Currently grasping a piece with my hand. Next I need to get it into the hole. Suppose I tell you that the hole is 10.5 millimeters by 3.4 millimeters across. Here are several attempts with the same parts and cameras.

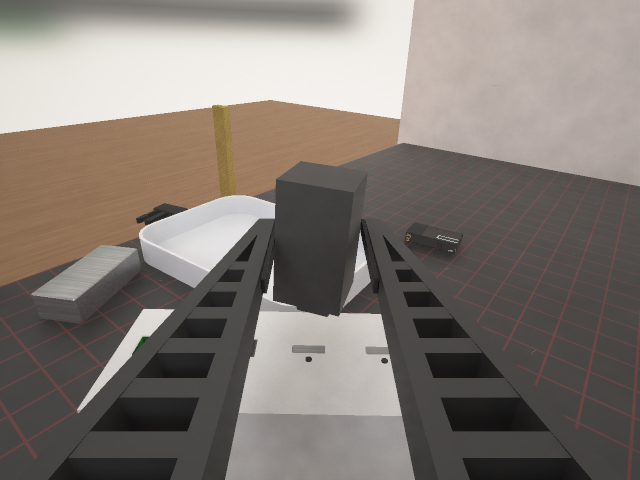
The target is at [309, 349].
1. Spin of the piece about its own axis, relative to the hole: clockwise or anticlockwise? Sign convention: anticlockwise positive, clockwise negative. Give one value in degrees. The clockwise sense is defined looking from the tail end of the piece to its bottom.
-16
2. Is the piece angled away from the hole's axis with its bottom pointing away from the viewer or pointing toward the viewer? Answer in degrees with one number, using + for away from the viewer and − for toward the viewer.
-1
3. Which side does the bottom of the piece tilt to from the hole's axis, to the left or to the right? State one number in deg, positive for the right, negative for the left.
-3
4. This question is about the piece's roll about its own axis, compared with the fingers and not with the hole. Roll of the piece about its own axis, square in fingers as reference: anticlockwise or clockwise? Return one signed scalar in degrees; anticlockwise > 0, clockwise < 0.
-16

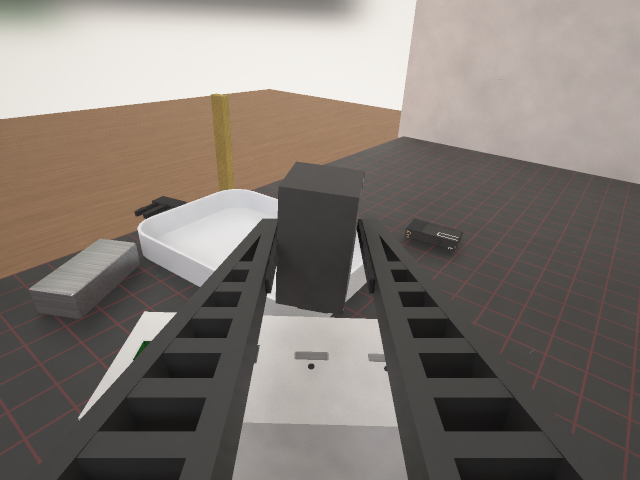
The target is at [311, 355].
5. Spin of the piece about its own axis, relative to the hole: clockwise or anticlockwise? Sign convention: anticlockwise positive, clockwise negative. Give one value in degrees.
-10
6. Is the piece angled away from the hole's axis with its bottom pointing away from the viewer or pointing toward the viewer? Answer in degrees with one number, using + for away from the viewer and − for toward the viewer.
2
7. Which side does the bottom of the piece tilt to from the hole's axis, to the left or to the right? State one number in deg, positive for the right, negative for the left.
-2
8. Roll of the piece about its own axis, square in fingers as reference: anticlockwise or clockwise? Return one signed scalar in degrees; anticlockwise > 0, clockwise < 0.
-10

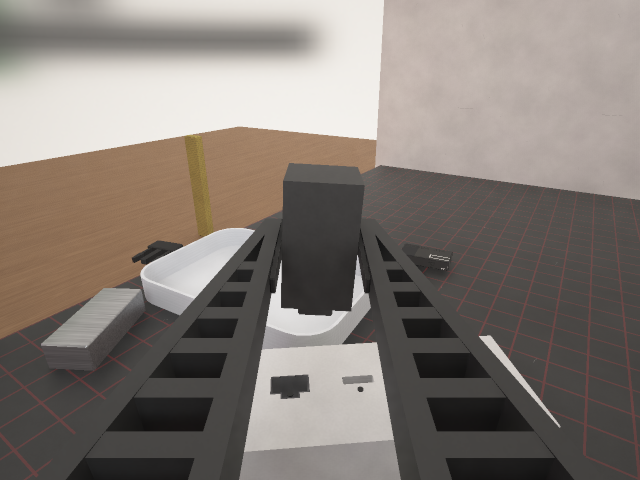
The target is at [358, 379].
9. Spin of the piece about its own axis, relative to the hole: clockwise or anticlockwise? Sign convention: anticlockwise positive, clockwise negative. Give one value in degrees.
-5
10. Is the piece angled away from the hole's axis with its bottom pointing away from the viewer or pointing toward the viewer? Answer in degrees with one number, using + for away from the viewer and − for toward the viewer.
0
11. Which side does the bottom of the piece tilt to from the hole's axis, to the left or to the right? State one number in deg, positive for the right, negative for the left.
-4
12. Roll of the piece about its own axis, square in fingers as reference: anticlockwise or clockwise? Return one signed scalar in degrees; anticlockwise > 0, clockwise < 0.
0

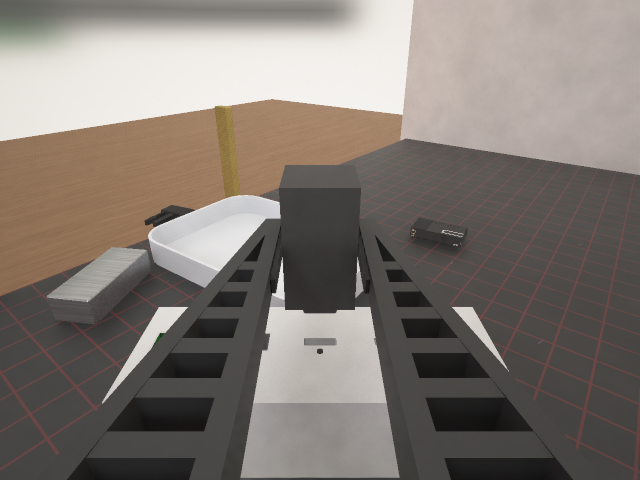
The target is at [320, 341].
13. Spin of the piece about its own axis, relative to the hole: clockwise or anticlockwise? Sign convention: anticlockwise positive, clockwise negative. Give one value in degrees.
0
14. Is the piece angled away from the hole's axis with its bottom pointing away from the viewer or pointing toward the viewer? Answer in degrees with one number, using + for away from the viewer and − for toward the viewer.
0
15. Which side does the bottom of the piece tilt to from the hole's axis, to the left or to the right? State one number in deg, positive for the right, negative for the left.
0
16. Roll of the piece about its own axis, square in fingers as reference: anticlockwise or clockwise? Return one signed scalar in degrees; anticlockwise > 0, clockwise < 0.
0

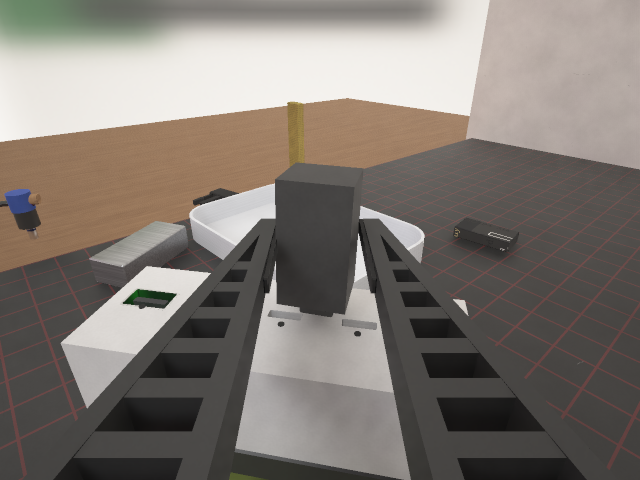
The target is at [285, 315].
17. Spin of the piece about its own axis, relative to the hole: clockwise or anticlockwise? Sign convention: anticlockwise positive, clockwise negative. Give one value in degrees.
-2
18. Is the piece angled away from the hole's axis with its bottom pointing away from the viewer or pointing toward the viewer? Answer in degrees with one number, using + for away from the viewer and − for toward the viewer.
-3
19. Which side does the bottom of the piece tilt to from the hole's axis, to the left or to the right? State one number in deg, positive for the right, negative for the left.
-2
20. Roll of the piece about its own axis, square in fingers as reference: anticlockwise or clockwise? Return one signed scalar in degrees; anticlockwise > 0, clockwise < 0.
-12
